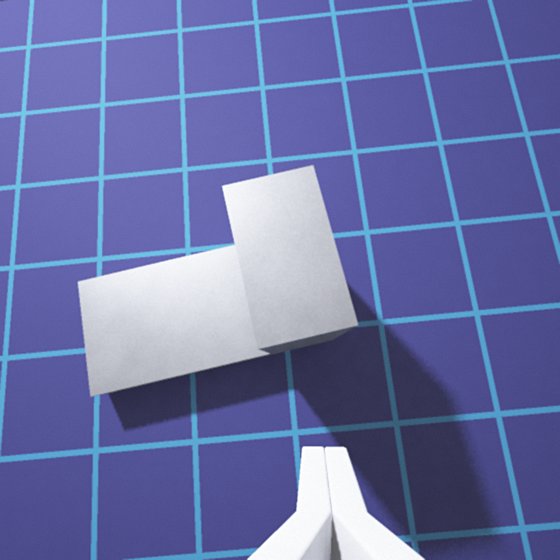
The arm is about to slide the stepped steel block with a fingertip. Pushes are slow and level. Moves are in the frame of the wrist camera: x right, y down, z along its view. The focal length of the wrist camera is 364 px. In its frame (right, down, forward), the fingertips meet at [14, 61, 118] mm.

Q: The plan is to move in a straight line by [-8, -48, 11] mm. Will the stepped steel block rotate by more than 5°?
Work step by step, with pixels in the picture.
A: The push goes from [324, 469] to [298, 316].
In the picture, it goes mostly up.
The center of mass is at [243, 294]. Projected to the push's height, it's at [235, 284].
The push's line passes right of the center of mass.
Pushing up, right of the center of mass, turns it counterclockwise.
Answer: Yes

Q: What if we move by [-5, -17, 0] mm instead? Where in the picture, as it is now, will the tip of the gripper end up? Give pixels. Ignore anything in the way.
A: [309, 415]

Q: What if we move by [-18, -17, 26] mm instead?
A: [271, 392]
